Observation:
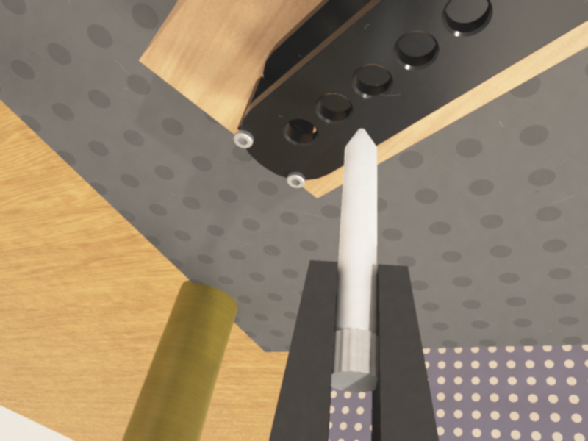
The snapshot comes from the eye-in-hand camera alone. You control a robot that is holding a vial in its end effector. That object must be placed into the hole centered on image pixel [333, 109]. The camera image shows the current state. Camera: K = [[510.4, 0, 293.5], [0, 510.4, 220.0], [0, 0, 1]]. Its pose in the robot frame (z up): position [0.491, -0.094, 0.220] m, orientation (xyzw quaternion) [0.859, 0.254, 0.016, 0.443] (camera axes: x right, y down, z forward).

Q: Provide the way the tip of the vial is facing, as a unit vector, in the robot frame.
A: [-0.08, -0.05, -1.00]

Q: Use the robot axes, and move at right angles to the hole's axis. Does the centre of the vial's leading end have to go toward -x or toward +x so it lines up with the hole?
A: -x

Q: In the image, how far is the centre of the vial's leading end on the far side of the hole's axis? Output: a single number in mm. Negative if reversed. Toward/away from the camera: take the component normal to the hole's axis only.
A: -1.7

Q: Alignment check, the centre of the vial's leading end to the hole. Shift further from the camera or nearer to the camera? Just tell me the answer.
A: Further

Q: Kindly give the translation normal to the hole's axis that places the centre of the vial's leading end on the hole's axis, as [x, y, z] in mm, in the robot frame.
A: [-7.4, -5.0, 0.0]

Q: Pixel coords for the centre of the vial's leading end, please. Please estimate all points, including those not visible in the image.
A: (361, 131)

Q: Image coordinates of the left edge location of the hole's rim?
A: (317, 106)

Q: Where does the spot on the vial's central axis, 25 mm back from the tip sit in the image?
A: (359, 200)

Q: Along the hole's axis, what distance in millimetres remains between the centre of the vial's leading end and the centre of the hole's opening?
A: 8.9 mm

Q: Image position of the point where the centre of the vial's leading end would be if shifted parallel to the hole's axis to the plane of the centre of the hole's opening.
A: (365, 110)

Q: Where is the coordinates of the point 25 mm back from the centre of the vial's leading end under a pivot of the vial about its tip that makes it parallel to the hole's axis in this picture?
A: (349, 200)
